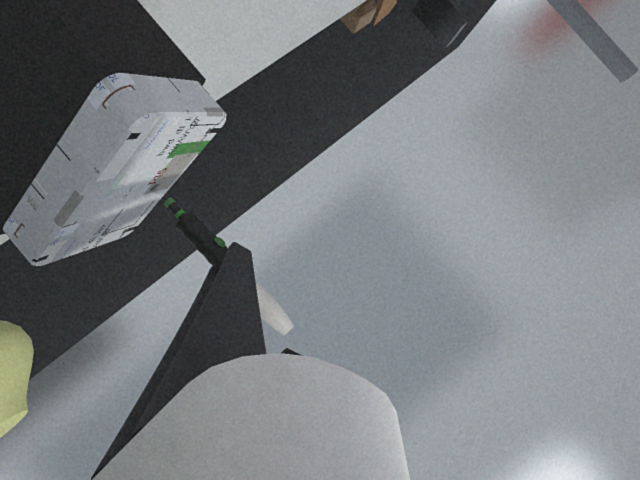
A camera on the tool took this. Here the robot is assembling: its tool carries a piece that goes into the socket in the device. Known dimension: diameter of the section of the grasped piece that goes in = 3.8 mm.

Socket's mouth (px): (154, 187)
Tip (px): (167, 200)
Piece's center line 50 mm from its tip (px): (253, 293)
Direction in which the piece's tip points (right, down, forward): [-0.69, -0.72, 0.05]
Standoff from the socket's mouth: 9.1 mm
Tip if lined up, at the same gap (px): (168, 204)
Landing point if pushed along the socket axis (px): (153, 183)
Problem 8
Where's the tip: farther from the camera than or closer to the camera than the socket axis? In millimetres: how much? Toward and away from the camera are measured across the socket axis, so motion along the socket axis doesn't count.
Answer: Closer, 4.8 mm
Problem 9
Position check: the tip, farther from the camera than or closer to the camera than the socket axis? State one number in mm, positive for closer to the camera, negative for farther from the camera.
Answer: +4.8
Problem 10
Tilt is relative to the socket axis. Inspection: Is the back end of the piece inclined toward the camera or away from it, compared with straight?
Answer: The back end is inclined 2° toward the camera.
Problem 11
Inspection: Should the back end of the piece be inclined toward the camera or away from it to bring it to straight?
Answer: The back end should be inclined 2° away from the camera.
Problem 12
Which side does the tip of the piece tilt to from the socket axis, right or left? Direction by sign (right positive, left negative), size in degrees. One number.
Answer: -2
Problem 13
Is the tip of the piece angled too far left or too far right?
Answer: Too far left
